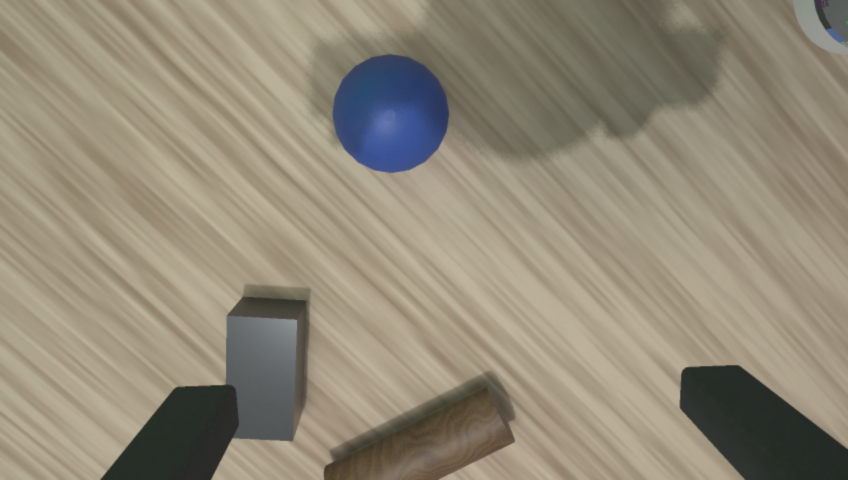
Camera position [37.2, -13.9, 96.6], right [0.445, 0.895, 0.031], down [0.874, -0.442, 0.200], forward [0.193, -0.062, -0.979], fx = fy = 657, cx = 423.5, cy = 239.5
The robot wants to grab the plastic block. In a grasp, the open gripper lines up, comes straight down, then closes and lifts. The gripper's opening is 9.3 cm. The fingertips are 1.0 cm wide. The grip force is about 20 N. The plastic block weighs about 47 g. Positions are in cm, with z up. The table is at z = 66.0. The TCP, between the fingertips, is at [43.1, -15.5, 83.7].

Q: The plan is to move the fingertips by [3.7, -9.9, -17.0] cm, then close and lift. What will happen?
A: It's held firmly, and lifts cleanly.

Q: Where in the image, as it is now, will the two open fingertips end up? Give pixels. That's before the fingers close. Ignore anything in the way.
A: [183, 399] and [376, 392]

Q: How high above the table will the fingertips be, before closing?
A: 0.7 cm

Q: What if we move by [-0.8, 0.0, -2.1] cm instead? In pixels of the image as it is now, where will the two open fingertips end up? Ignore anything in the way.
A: [242, 338] and [631, 324]

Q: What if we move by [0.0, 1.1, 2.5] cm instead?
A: [260, 444] and [799, 421]

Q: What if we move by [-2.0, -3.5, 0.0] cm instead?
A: [39, 397] and [489, 380]
